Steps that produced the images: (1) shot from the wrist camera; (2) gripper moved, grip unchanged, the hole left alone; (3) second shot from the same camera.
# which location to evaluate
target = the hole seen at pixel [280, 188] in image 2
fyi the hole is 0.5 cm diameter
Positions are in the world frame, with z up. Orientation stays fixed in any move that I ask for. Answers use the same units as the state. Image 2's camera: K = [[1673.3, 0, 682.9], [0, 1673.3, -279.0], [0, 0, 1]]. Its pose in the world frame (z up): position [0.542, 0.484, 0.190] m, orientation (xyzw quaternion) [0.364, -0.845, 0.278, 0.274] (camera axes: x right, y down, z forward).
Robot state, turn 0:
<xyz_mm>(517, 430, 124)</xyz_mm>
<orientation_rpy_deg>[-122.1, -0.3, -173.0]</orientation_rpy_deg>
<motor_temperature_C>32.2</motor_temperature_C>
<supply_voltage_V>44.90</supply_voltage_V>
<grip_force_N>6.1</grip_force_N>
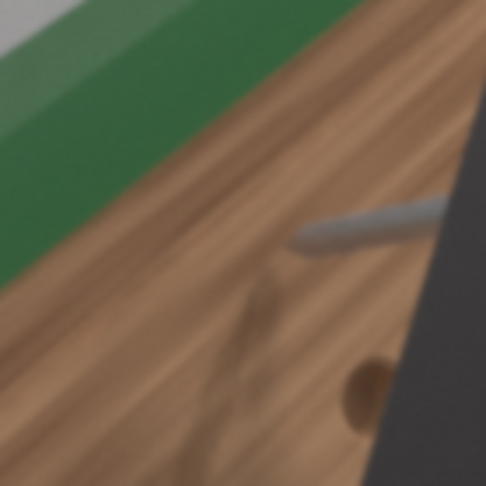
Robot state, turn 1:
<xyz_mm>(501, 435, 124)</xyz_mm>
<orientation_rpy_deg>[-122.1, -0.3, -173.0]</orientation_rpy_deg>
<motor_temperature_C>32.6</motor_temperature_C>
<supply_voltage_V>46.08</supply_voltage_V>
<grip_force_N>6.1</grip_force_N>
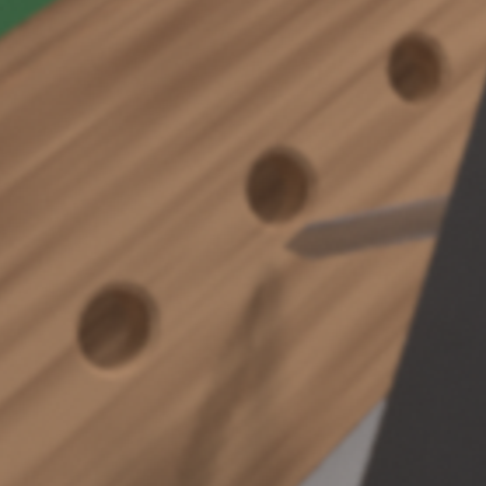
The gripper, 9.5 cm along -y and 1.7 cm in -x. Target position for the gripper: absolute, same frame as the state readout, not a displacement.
(484, 340, 124)
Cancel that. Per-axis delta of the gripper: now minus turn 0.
(-16, 5, 0)
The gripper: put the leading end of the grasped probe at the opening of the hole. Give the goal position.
(503, 432, 122)
